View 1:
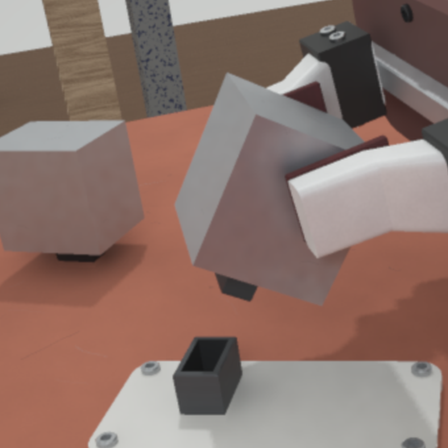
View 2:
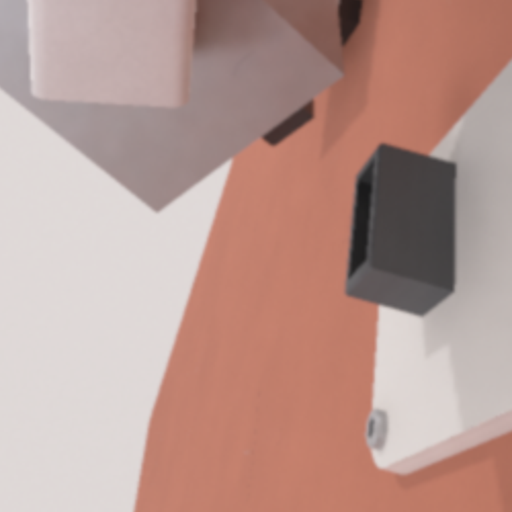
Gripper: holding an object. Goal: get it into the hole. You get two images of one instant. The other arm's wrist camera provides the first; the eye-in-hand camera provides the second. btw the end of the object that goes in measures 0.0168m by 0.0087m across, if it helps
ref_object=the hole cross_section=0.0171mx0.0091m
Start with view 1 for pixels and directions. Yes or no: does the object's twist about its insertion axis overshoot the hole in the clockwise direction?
No

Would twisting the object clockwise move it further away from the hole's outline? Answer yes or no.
No

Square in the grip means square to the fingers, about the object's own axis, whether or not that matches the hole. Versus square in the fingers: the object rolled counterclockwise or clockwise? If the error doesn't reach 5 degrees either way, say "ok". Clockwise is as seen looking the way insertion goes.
Clockwise

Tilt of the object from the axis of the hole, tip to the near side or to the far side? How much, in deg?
1 degree to the near side

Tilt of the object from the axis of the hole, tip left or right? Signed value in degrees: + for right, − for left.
-30

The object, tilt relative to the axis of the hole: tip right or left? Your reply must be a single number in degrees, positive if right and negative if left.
-30

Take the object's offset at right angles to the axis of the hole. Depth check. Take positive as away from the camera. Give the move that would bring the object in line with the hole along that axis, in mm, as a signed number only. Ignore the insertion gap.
-11
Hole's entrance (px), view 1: (205, 354)
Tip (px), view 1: (230, 284)
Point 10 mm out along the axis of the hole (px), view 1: (199, 322)
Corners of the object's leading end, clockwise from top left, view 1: (212, 268), (239, 276), (249, 301), (221, 293)
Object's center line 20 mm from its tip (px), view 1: (258, 220)
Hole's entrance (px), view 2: (361, 217)
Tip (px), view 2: (294, 101)
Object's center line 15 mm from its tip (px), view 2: (229, 43)
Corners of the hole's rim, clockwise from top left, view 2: (375, 156), (367, 260), (348, 280), (357, 180)
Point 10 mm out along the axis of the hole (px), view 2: (300, 200)
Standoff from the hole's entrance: 14 mm
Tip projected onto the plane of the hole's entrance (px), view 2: (380, 125)
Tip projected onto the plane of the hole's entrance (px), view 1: (238, 330)
